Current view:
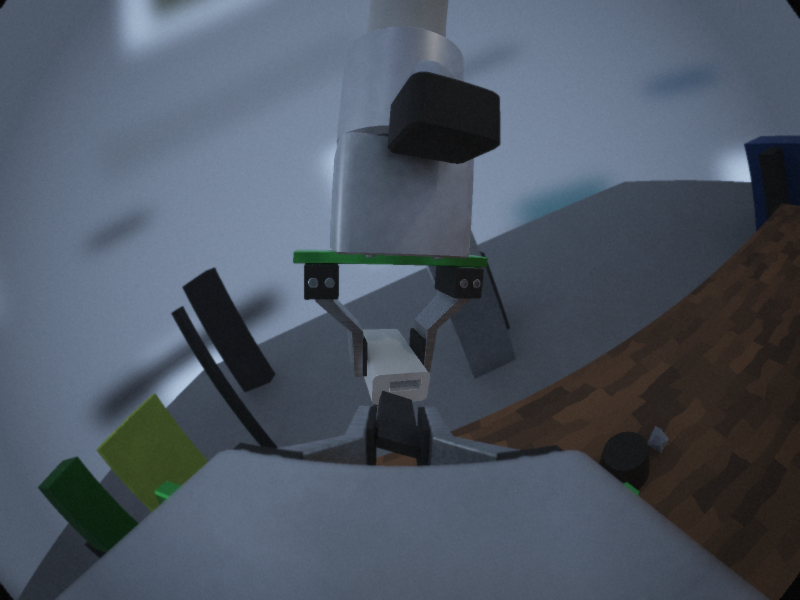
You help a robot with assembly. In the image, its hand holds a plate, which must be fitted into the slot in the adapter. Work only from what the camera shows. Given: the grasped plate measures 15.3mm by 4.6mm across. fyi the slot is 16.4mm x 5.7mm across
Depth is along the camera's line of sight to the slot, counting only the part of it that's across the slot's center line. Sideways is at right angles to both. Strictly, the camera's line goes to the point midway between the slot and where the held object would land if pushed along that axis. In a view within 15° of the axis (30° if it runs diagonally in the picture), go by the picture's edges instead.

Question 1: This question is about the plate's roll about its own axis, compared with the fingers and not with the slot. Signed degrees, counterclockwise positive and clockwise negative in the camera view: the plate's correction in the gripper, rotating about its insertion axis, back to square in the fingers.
18°
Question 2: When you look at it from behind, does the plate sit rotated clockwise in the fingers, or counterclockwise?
clockwise
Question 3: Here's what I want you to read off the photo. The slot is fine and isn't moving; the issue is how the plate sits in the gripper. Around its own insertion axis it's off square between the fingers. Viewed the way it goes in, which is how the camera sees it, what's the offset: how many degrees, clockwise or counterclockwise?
18 degrees clockwise
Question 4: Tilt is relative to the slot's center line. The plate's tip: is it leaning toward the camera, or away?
away
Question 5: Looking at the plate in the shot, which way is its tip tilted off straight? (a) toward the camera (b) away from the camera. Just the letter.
b
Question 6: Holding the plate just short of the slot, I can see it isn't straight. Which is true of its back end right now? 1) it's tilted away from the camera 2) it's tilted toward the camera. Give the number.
2
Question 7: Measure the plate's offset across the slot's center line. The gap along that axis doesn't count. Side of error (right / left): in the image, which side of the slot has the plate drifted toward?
Left
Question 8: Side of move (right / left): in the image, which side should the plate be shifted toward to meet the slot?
Right
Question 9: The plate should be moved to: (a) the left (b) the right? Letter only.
b
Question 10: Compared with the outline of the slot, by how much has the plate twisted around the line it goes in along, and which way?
Clockwise, 17°.
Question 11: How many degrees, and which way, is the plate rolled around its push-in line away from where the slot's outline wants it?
17° clockwise.
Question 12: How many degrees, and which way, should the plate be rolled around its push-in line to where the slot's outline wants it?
17° counterclockwise.
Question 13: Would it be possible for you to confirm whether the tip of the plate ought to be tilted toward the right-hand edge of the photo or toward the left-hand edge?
It ought to be tilted toward the left-hand edge.
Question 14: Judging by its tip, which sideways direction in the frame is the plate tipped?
Right
